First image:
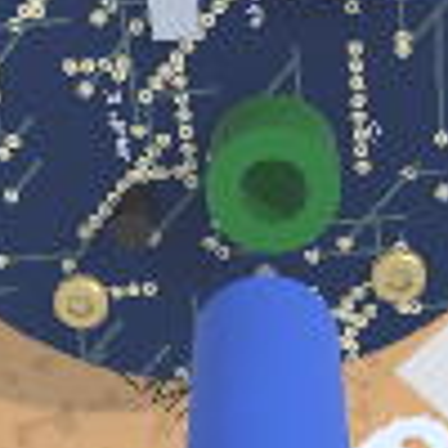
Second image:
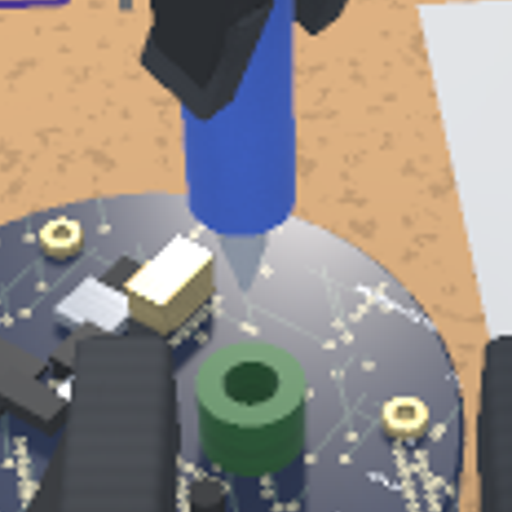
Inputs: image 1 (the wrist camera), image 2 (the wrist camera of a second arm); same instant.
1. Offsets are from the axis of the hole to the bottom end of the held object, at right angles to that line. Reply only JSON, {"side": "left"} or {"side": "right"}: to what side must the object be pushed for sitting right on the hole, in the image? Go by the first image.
{"side": "right"}
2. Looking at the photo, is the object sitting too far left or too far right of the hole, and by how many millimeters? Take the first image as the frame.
Too far left, 1 mm
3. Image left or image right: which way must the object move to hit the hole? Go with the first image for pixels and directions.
Image right
